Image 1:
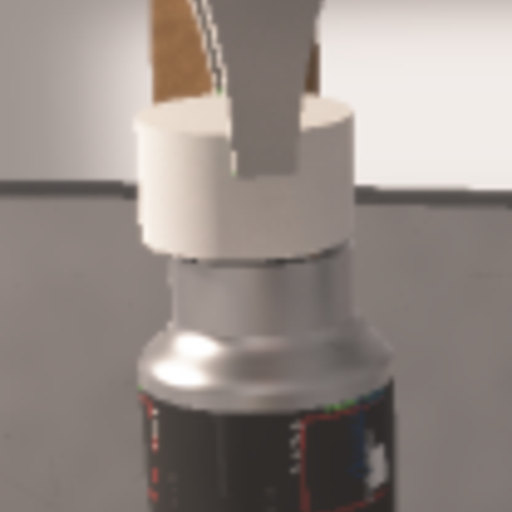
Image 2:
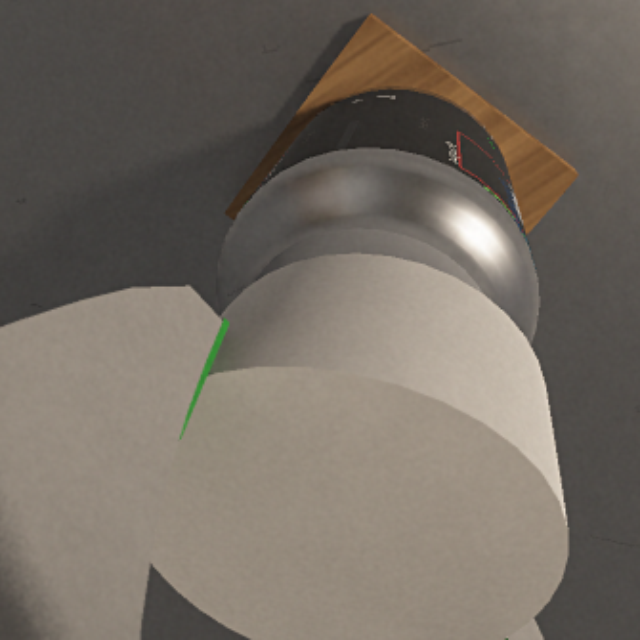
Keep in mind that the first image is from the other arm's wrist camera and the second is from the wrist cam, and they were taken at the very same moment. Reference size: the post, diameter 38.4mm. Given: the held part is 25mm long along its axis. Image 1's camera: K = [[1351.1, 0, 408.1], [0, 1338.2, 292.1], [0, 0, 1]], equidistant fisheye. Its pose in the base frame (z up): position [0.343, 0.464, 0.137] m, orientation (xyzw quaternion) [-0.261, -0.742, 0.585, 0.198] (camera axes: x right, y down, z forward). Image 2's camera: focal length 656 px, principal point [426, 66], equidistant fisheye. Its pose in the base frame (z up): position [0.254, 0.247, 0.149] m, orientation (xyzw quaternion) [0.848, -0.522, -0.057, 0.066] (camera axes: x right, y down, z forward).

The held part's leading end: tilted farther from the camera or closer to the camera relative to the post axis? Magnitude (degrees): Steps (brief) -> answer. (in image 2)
If it were straight, the held part would be seen about 40° from end-on
It's seen about 37° from end-on
Its rear end leans 40 - 37 = 3° closer to the camera, so its leading end points farther from the camera
Answer: 3° farther

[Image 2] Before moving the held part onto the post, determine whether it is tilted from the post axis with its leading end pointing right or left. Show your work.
Leading end at [370, 409]
20 mm back along its center line: [341, 516]
If it were straight, that would be at [351, 526]
The difference has a component of 11.8 px left
At about 9.98 px/mm, that's 11.8 / 9.98 = 1.2 mm
Its rear end leans asin(1.2 / 20) = 3° that way, so its leading end points right
Answer: right

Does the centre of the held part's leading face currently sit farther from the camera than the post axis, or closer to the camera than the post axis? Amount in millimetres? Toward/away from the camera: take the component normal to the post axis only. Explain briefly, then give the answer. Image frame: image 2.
Image 2: leading end at [370, 409], post at [355, 404]
Image 1: leading end at [248, 230], post at [261, 242]
Let g be the gap along the axis, d the offset away from image 2's camera, and s the offset to the right in image 2
s ≈ 2.0 mm
In image 2 it looks 0.2 mm out along the axis: 0.64 g + 0.76 d - 0.01 s = 0.2
In image 1 it looks 2.5 mm out along the axis: 0.98 g + 0.15 d + 0.13 s = 2.5
Solving: g = 2.6 mm, d = -1.9 mm
Answer: 1.9 mm closer
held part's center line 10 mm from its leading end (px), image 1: [246, 184]
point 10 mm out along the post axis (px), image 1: [260, 195]
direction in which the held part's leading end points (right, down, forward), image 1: [0.00, 0.95, 0.32]
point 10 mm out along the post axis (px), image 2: [345, 455]
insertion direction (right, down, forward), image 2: [0.03, -0.17, 0.98]
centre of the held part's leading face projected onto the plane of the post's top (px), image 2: [372, 397]
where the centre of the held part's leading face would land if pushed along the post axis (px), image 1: [248, 243]
